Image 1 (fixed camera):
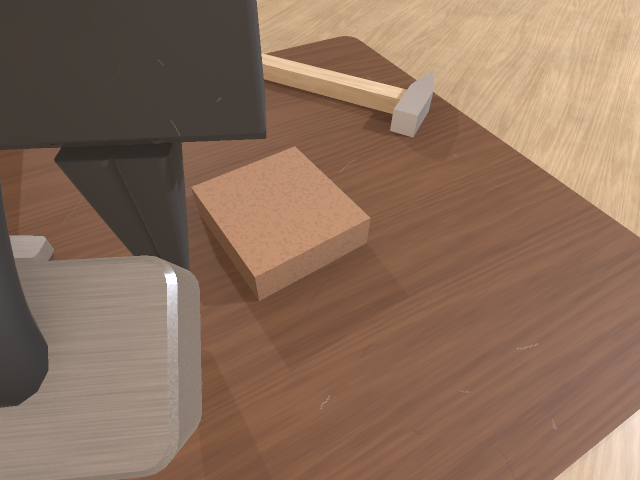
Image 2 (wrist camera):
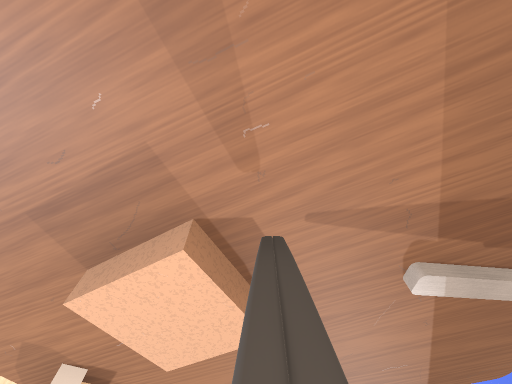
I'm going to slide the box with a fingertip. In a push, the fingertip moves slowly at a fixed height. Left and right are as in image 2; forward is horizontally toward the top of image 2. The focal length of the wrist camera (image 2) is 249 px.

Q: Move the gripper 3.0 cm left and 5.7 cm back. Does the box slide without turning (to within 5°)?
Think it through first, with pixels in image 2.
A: The push goes from [272, 239] to [217, 312].
In image 2, it goes mostly down.
The center of mass is at [178, 304]. Projected to the push's height, it's at [176, 311].
The push's line passes right of the center of mass.
Pushing down, right of the center of mass, turns it clockwise.
Answer: No.
